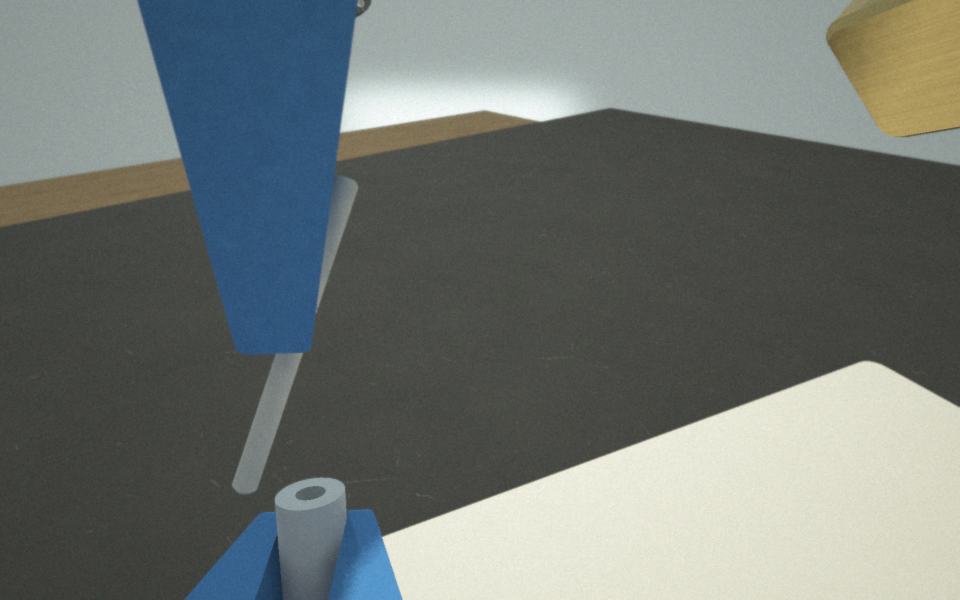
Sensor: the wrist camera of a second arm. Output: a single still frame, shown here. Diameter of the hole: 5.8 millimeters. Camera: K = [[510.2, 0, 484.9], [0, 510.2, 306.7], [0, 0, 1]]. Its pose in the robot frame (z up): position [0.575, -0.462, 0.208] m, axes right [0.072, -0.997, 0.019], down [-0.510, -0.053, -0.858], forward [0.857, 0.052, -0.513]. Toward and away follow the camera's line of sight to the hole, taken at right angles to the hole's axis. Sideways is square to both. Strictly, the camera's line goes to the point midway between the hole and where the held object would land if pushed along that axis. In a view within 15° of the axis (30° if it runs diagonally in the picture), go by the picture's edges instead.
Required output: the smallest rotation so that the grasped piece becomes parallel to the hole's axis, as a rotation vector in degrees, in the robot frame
[-19, -5, 8]

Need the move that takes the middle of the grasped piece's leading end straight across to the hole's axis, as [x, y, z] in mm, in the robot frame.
[12.9, -5.5, -5.1]

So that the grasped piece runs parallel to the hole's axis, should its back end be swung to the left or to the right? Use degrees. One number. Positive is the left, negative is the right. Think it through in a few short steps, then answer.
Tip at [243, 490]
50 mm back along its center line: [336, 211]
If it were straight, that would be at [217, 191]
The difference has a component of 116.9 px to the right
At about 6.64 px/mm, that's 116.9 / 6.64 = 17.6 mm
Its back end leans asin(17.6 / 50) = 21° that way, so its tip points to the left
So: +21

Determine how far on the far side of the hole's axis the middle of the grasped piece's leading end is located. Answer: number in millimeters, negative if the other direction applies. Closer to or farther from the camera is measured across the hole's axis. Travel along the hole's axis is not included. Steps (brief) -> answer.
Tip at [243, 490], hole at [310, 493]
Gap along the axis ≈ 7.7 mm
Pushed straight in, it lands at [247, 532]
Its miss has a component of 25.1 px nearer to the camera
Scale that way ≈ 2.55 px/mm
Offset = 25.1 / 2.55 = 9.8 mm
So: -9.8

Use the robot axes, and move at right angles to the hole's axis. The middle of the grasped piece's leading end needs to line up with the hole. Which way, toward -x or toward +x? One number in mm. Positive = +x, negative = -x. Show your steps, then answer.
Move to the right ≈ 11.2 mm, along [0.44, -0.89, -0.12]
Move further from the camera ≈ 9.8 mm, along [0.81, 0.45, -0.38]
x: 11.2 × 0.44 + 9.8 × 0.81 = 12.9 mm
So: +12.9
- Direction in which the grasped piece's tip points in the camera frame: [-0.33, 0.94, 0.05]
